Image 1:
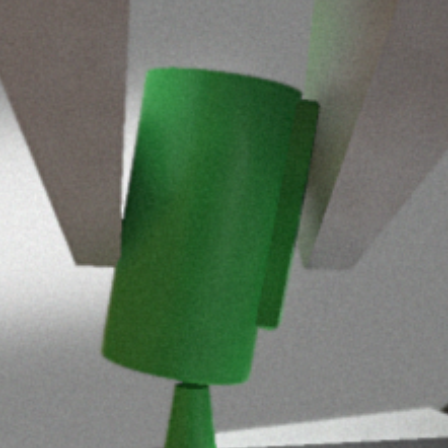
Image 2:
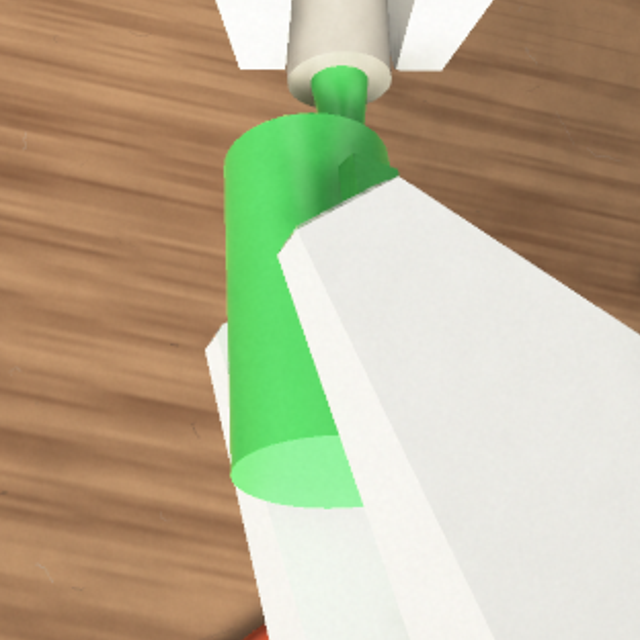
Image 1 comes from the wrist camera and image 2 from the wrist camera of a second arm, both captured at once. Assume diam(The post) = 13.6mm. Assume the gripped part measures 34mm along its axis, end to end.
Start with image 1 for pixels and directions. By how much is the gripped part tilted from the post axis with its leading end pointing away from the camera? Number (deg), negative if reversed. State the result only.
-1
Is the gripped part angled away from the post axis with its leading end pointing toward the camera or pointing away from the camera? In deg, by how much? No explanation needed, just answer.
1° toward
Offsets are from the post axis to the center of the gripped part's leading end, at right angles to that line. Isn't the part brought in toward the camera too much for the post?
No
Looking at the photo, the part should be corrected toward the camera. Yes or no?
Yes
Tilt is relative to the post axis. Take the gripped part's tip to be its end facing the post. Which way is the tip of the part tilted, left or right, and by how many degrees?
Left, 8 degrees
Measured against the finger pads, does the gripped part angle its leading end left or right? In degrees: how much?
8° left
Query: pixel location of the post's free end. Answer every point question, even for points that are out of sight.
(192, 385)
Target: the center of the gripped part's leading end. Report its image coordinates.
(173, 366)
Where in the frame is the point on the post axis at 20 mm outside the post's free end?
(196, 215)
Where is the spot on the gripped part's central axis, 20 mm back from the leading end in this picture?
(202, 204)
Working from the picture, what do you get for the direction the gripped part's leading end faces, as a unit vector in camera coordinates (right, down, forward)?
[-0.16, 0.98, 0.12]
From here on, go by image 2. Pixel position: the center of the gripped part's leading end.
(305, 164)
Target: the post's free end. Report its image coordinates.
(344, 149)
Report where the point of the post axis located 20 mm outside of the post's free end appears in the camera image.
(357, 320)
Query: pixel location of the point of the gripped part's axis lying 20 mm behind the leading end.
(321, 325)
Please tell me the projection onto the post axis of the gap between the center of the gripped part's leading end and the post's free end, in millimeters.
1.5
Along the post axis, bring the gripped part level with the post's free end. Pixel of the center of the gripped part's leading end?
(304, 153)
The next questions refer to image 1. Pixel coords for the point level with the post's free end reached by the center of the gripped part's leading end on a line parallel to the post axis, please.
(173, 377)
